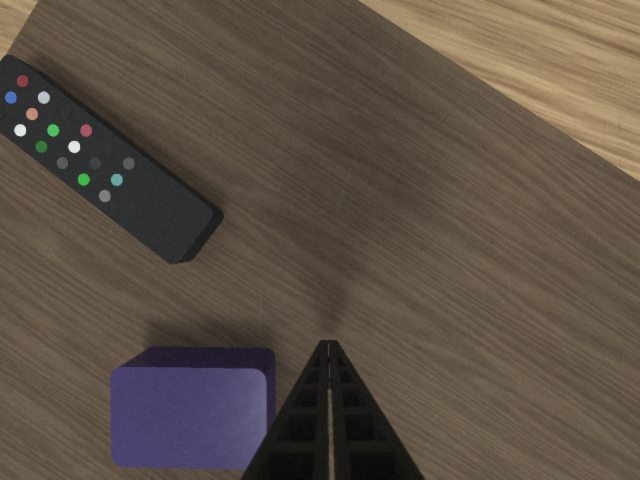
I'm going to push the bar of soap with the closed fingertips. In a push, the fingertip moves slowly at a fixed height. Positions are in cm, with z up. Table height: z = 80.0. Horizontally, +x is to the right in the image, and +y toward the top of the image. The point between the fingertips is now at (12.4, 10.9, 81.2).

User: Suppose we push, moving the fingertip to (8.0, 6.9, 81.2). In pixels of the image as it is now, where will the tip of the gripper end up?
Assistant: (257, 412)

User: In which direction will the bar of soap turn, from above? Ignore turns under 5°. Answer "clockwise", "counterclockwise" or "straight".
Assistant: clockwise

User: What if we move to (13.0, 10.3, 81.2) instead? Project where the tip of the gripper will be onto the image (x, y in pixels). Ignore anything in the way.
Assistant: (338, 357)
